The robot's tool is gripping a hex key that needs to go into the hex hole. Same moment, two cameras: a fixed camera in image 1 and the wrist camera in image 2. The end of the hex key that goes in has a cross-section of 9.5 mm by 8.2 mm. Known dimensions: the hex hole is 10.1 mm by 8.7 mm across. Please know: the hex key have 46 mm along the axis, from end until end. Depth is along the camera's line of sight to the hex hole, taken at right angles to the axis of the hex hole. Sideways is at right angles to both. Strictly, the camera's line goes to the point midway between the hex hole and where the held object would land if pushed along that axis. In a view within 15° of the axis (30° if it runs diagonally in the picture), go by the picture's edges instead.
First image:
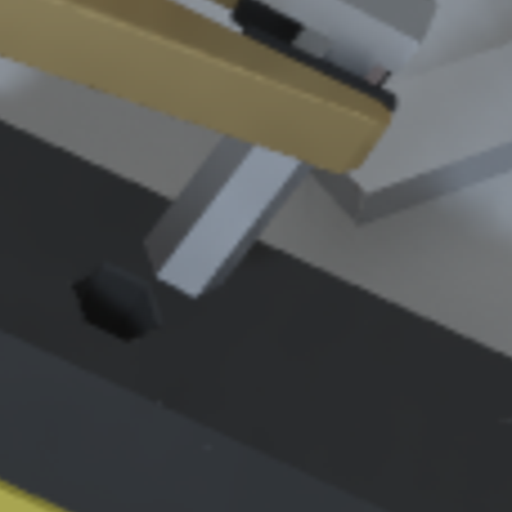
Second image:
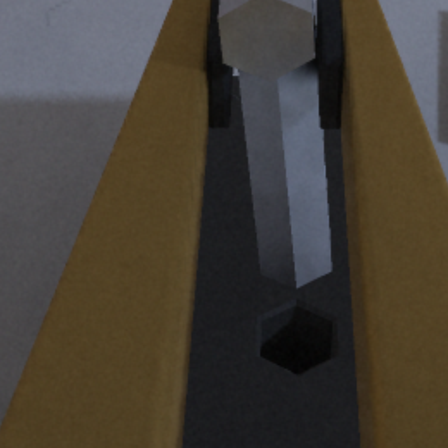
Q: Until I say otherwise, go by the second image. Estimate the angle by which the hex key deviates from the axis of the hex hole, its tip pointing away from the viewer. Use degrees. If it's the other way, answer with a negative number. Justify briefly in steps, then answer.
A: If it were straight, the hex key would be seen about 42° from end-on
It's seen about 45° from end-on
Its back end leans 45 - 42 = 3° away from the viewer, so its tip points toward the viewer
Final answer: -3
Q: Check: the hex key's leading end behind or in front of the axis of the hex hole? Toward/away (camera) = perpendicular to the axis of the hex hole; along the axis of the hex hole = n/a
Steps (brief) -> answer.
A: The second image: tip at [296, 261], hex hole at [297, 336]
The first image: tip at [180, 265], hex hole at [117, 301]
Let g be the gap along the axis, d the offset away from the second image's camera, and s the offset to the right in the second image
s ≈ -0.3 mm
In the second image it looks 8.3 mm out along the axis: 0.62 g + 0.79 d = 8.3
In the first image it looks 3.5 mm across the axis (right is positive): 0.99 d + 0.16 s = 3.5
Solving: g = 8.8 mm, d = 3.6 mm
Final answer: behind
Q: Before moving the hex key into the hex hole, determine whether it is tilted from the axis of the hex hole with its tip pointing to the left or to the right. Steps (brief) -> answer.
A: Tip at [296, 261]
30 mm back along its center line: [277, 51]
If it were straight, that would be at [302, 61]
The difference has a component of 24.9 px to the left
At about 9.63 px/mm, that's 24.9 / 9.63 = 2.6 mm
Its back end leans asin(2.6 / 30) = 5° that way, so its tip points to the right
Final answer: right
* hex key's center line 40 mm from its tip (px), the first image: [367, 20]
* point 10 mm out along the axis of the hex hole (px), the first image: [153, 246]
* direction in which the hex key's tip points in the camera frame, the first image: [-0.36, 0.68, 0.64]
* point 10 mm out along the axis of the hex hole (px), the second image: [298, 279]
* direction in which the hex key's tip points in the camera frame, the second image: [0.07, 0.87, 0.50]
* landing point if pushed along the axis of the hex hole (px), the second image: [295, 312]
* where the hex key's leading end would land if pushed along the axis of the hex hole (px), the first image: [147, 314]
